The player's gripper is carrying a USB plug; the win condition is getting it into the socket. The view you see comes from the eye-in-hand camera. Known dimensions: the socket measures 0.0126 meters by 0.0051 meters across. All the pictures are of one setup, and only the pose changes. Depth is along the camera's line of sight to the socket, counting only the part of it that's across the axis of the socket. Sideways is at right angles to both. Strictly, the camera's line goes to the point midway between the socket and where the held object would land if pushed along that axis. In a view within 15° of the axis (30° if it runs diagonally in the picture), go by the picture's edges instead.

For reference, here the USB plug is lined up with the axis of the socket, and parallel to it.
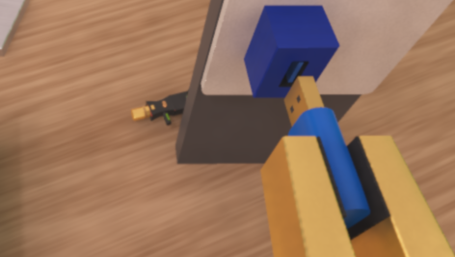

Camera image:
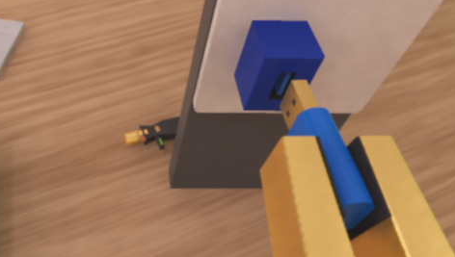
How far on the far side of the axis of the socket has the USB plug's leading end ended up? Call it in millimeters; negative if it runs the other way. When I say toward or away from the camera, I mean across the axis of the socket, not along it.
-1.2
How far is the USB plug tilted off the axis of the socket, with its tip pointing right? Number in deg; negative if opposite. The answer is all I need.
-1.4
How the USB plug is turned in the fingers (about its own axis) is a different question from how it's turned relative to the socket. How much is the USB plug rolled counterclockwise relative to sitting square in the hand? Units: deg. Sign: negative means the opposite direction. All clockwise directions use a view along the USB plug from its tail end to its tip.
0.0
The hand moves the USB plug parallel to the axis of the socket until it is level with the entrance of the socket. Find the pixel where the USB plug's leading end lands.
(287, 81)
